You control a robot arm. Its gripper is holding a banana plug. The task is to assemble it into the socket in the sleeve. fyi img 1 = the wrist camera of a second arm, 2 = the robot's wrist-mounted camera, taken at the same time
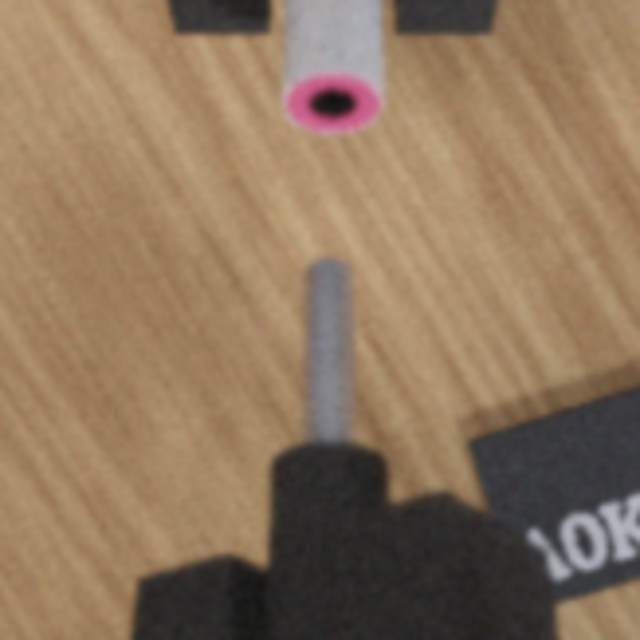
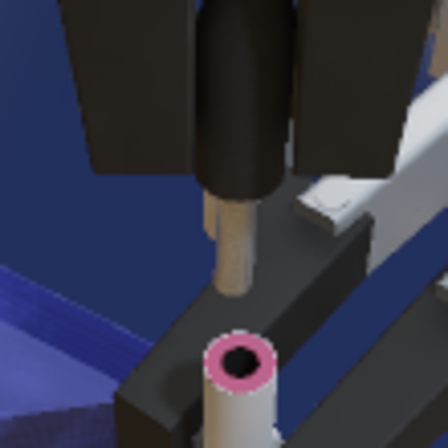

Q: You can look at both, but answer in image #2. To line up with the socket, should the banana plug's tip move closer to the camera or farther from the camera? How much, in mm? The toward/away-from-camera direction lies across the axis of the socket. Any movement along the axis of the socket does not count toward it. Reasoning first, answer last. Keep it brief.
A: Image #2: leading end at (233, 284), socket at (240, 362)
Image #1: leading end at (329, 265), socket at (332, 103)
Let g be the gap along the axis, d the offset away from image #2's camera, and s the offset to the right in image #2
s ≈ -1.0 mm
In image #2 it looks 8.2 mm out along the axis: 0.57 g + 0.82 d = 8.2
In image #1 it looks 13.0 mm out along the axis: 0.78 g - 0.5 d - 0.37 s = 13.0
Solving: g = 15.6 mm, d = -0.9 mm
Answer: farther, 0.9 mm

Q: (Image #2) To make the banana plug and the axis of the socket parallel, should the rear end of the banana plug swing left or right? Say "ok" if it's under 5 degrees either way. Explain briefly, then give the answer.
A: Leading end at (233, 284)
30 mm back along its center line: (244, 75)
If it were straight, that would be at (237, 80)
The difference has a component of 6.2 px right
At about 11.1 px/mm, that's 6.2 / 11.1 = 0.6 mm
Its rear end leans asin(0.6 / 30) = 1° that way, so its leading end points left
Answer: ok

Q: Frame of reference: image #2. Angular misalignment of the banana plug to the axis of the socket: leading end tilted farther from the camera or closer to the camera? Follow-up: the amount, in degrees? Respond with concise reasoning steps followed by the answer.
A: Leading end at (233, 284)
30 mm back along its center line: (244, 75)
If it were straight, that would be at (237, 80)
The difference has a component of 4.8 px farther from the camera
At about 8.05 px/mm, that's 4.8 / 8.05 = 0.6 mm
Its rear end leans asin(0.6 / 30) = 1° that way, so its leading end points closer to the camera
Answer: closer, 1 degree
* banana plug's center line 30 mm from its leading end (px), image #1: (329, 624)
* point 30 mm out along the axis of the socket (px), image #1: (332, 419)
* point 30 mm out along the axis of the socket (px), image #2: (245, 188)
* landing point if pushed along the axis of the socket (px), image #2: (231, 368)
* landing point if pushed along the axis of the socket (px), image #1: (329, 113)
